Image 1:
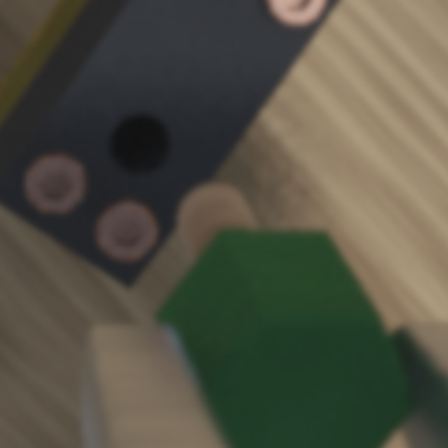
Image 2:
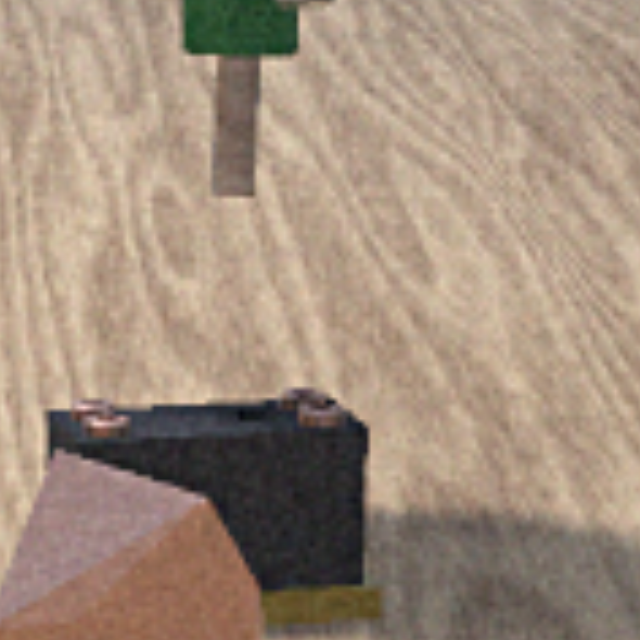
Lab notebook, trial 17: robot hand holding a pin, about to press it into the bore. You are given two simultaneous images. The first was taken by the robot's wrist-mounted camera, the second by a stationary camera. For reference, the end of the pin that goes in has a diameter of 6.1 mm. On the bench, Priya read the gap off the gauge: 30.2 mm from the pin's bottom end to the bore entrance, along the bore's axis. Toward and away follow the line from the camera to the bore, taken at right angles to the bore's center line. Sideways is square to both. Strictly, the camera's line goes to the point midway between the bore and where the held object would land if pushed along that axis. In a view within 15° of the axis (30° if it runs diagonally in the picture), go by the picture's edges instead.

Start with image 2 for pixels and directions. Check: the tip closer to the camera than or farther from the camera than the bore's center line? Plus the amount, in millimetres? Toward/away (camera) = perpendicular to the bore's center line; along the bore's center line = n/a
Farther, 1 mm

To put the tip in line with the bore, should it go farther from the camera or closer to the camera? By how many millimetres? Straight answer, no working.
Closer, 1 mm

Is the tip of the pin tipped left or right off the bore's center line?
Left

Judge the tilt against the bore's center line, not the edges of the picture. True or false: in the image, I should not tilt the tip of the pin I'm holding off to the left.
True

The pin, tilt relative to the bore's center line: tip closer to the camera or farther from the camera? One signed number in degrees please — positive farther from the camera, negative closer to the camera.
-6.1

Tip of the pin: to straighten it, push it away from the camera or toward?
Away

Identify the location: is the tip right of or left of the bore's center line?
Left

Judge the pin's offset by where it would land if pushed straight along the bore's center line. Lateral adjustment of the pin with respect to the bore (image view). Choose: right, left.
Right
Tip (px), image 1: (212, 215)
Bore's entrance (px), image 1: (140, 144)
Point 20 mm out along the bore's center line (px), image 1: (163, 200)
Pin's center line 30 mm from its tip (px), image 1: (294, 388)
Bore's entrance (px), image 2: (253, 415)
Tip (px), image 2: (232, 195)
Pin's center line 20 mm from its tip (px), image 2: (239, 44)
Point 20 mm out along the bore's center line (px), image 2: (255, 271)
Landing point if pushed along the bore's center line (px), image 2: (229, 414)
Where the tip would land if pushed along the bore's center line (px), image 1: (168, 127)
